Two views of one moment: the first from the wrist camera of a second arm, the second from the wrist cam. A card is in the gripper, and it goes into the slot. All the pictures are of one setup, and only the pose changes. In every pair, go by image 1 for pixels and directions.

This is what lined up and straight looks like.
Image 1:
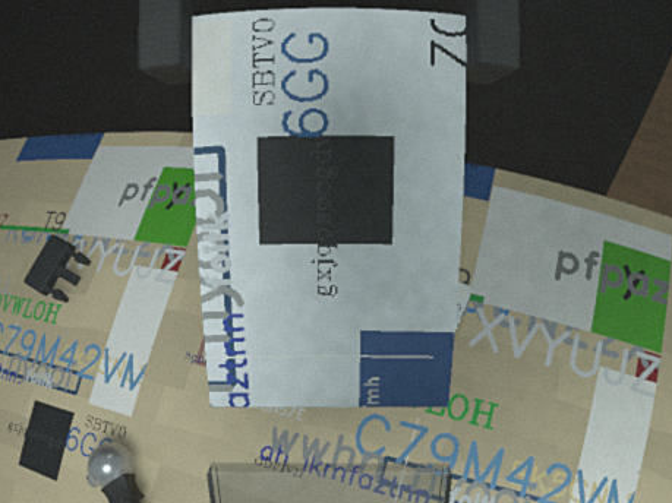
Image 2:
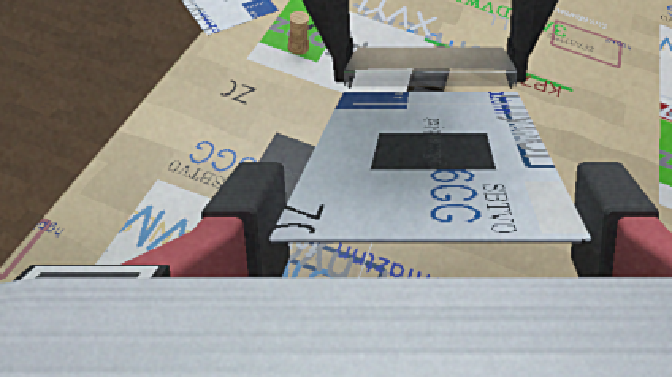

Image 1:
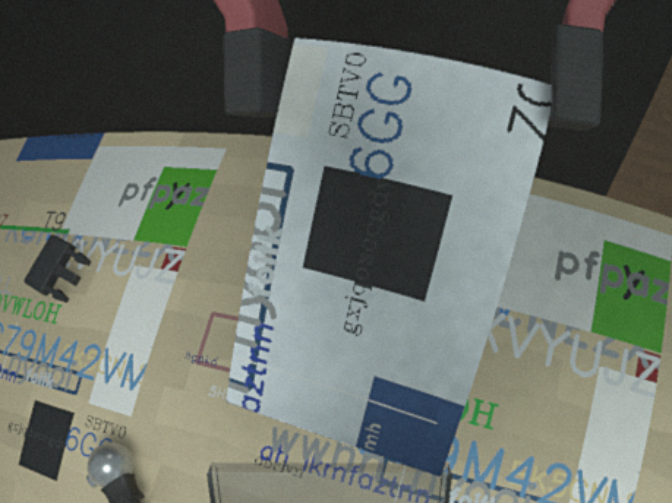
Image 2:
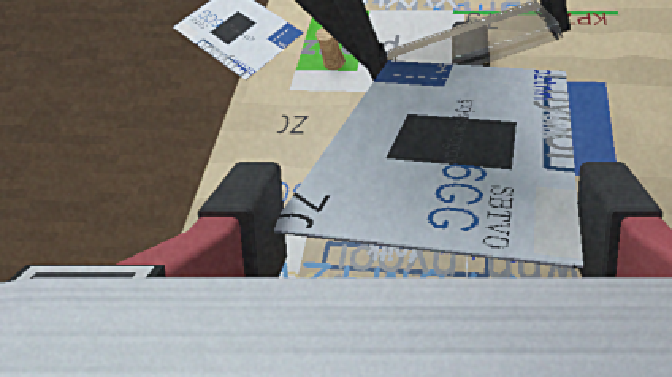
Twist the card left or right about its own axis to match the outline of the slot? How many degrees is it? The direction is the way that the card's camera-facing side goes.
19.0 deg right
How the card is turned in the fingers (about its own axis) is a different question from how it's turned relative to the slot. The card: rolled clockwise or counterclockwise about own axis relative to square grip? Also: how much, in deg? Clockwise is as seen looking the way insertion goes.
0.3 deg counterclockwise
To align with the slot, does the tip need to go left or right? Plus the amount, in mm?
0 mm
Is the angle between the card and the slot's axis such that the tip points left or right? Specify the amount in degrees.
12.1 deg left
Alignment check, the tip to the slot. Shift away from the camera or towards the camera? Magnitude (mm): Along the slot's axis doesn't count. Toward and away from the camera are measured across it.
0 mm
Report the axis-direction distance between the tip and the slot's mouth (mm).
8
